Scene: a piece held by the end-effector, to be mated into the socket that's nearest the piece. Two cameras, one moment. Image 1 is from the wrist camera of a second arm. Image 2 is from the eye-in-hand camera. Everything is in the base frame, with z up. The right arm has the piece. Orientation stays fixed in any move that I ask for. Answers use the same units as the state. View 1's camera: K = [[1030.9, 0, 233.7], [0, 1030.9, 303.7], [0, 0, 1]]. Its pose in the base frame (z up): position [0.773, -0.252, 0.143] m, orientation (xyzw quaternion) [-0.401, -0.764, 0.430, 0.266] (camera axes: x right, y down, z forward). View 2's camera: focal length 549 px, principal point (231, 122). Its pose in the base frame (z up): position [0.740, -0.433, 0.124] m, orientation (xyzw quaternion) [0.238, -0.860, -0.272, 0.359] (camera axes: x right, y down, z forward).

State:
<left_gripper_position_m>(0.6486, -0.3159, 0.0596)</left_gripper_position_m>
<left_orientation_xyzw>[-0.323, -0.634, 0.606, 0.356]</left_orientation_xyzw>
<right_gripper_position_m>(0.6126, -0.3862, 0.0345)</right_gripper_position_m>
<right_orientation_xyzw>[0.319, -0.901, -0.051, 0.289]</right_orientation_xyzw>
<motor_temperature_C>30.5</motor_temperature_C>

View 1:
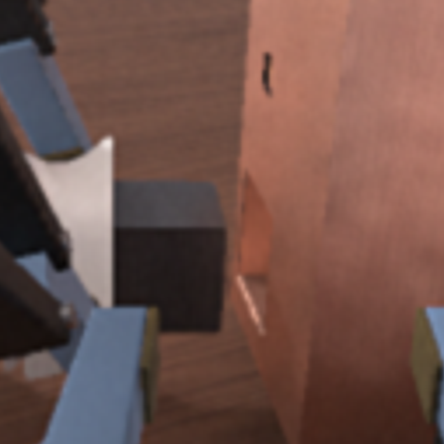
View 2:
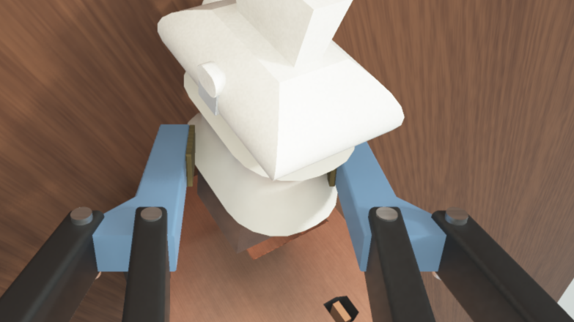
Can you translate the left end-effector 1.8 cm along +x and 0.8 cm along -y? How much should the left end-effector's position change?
(0.0180, -0.0080, 0.0000)
